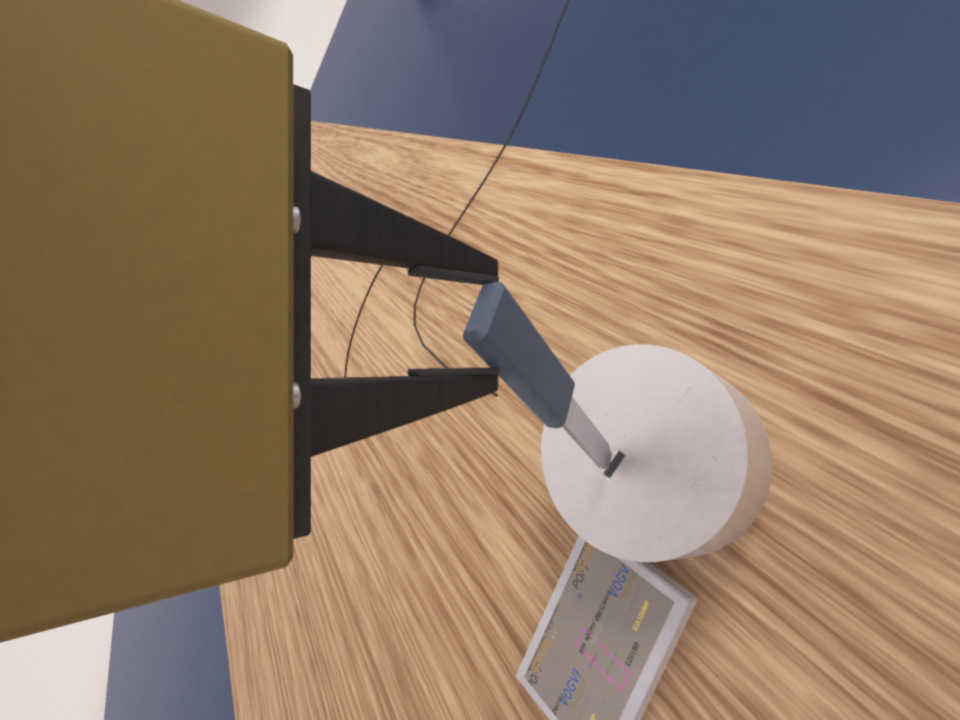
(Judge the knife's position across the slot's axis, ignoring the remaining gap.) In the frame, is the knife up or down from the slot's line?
It's up from the line in the frame.

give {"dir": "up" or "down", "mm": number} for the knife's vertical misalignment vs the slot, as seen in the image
{"dir": "up", "mm": 0.7}

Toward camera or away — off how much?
1.6 mm away from the camera.

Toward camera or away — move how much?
1.6 mm toward the camera.

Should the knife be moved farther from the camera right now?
No

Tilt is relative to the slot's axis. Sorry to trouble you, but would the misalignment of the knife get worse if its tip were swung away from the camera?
Yes

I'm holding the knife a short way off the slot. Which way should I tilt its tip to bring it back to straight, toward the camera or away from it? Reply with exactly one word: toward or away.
toward

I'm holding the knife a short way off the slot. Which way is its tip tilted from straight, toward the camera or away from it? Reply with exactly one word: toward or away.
away

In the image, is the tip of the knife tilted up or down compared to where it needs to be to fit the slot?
down

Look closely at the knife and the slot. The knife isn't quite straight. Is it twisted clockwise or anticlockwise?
anticlockwise

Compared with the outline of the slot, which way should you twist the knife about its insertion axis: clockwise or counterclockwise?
Twist it clockwise.

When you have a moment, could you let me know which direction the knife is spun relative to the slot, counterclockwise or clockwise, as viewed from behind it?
Counterclockwise
